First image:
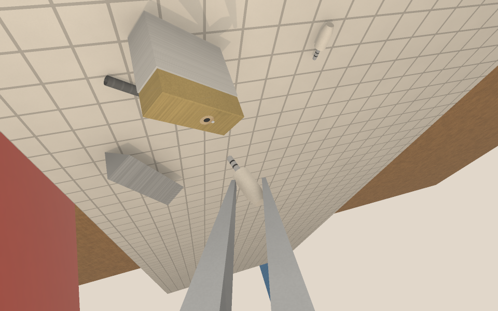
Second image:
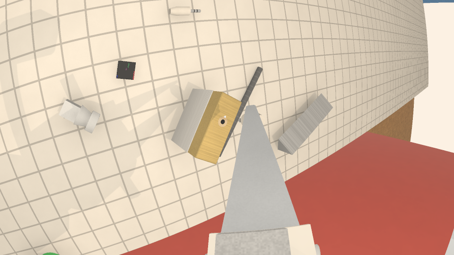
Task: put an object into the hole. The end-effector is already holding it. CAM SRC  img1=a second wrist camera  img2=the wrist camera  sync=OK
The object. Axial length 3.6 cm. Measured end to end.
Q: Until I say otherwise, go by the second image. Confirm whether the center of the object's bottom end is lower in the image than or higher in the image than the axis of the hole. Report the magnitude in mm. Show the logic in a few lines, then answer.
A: Leading end at [240, 120], hole at [222, 121]
Gap along the axis ≈ 30.1 mm
Pushed straight in, it lands at [221, 114]
Its miss has a component of 6.0 px up in the image
Scale that way ≈ 1.13 px/mm
Offset = 6.0 / 1.13 = 5.3 mm
Answer: 5.3 mm higher
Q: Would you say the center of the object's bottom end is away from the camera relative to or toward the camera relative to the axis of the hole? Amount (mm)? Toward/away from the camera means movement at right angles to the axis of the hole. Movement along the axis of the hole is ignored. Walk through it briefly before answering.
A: The second image: leading end at [240, 120], hole at [222, 121]
The first image: leading end at [229, 157], hole at [206, 120]
Let g be the gap along the axis, d the offset away from the second image's camera, and s the offset downward in the second image
s ≈ -5.3 mm
In the second image it looks 12.4 mm out along the axis: 0.52 g + 0.85 d + 0.02 s = 12.4
In the first image it looks 25.0 mm out along the axis: 0.82 g + 0.44 d - 0.36 s = 25.0
Solving: g = 30.2 mm, d = -3.7 mm
Answer: 3.7 mm toward
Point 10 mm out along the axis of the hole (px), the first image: [210, 132]
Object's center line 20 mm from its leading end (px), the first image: [245, 180]
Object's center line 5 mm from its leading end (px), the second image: [242, 120]
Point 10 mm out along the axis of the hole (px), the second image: [228, 123]
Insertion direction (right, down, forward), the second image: [-0.51, -0.18, 0.84]
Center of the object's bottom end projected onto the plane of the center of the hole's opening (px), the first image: [216, 117]
